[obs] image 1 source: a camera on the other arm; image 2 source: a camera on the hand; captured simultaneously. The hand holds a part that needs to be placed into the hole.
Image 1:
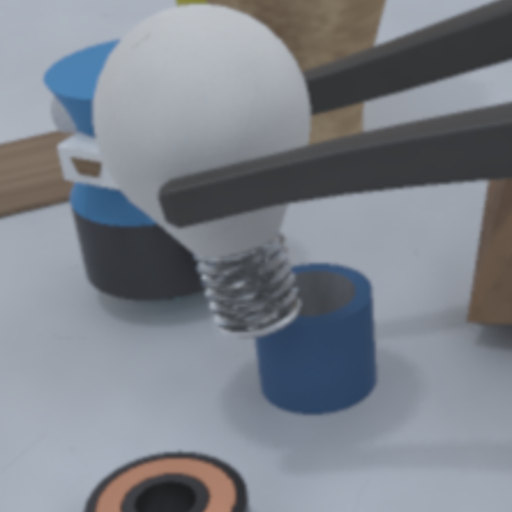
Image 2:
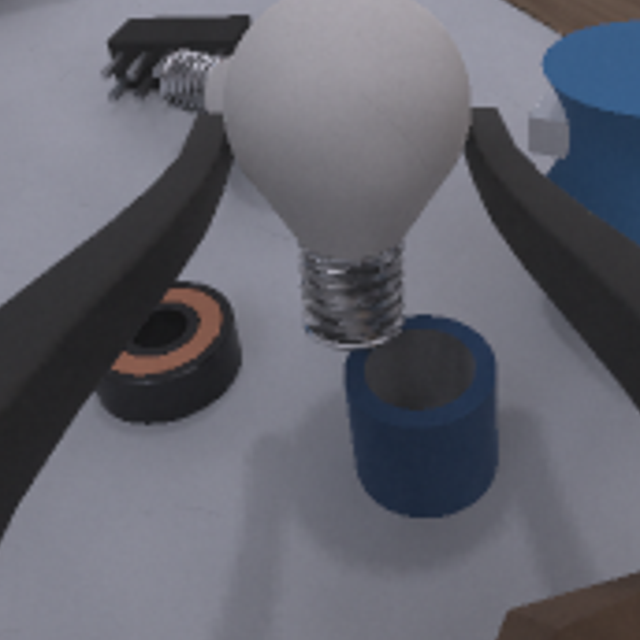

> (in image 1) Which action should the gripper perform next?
Tilt the part's top 8 degrees right and 5 degrees closer to the camera, pivoting on its lower end. Move the part 10 mm right and 10 mm farther from the camera. Then push it straight in.
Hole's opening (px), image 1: (310, 293)
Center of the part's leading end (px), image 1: (259, 317)
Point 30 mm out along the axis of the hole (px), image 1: (297, 146)
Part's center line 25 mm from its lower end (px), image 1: (223, 193)
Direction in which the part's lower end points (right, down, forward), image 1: [0.25, 0.82, 0.52]
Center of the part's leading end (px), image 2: (353, 323)
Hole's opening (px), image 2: (419, 367)
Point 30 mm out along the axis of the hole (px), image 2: (407, 211)
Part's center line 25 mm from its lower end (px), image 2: (350, 186)
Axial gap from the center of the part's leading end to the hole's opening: 1 mm
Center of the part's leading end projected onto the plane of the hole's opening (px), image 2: (354, 330)
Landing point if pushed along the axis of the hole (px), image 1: (260, 324)

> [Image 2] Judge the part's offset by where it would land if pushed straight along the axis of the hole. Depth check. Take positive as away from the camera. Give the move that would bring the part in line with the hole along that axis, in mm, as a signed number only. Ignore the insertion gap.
-10

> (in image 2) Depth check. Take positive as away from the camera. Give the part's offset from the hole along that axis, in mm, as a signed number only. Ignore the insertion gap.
+10

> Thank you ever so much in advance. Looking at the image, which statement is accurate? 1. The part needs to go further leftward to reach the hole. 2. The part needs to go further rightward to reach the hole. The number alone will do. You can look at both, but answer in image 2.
2
